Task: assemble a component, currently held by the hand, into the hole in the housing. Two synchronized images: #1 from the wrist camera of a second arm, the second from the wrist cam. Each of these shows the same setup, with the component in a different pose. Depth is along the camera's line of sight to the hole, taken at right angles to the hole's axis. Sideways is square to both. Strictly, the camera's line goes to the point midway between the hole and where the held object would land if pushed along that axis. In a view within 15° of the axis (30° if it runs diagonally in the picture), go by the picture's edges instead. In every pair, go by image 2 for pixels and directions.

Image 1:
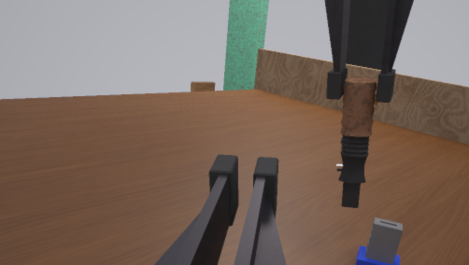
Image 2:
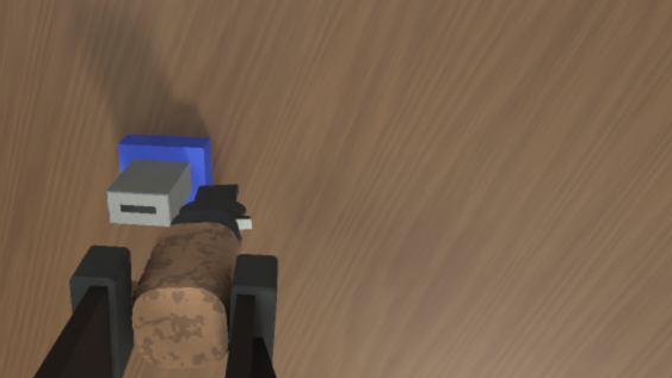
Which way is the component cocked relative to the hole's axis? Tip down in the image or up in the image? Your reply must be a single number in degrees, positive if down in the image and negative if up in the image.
5
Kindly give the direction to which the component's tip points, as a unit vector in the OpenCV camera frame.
[0.05, -0.47, 0.88]

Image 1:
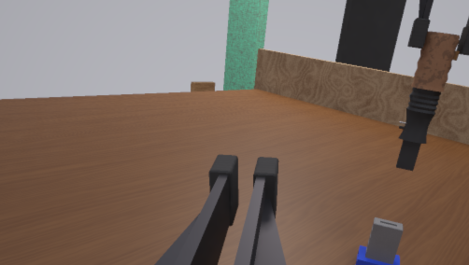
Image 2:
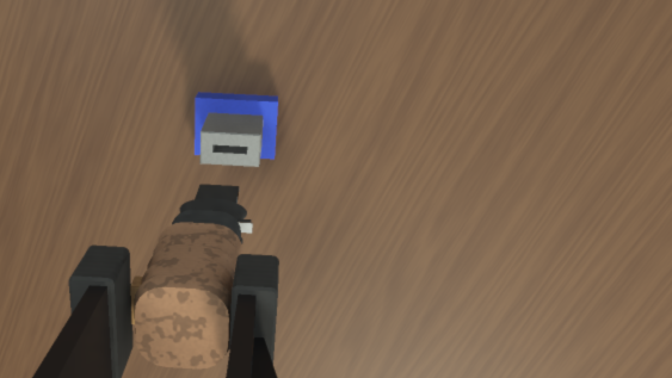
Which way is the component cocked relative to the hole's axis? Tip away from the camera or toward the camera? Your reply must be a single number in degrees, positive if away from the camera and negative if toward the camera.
0
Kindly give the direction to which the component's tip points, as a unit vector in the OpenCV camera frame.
[0.05, -0.47, 0.88]

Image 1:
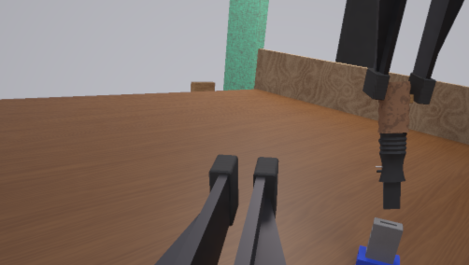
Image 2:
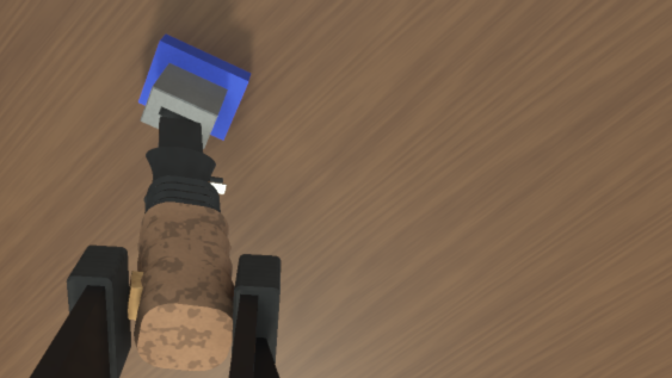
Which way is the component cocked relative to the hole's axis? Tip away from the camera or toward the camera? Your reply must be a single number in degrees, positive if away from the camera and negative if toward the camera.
-5
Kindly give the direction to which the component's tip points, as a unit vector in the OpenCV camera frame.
[-0.08, -0.68, 0.73]
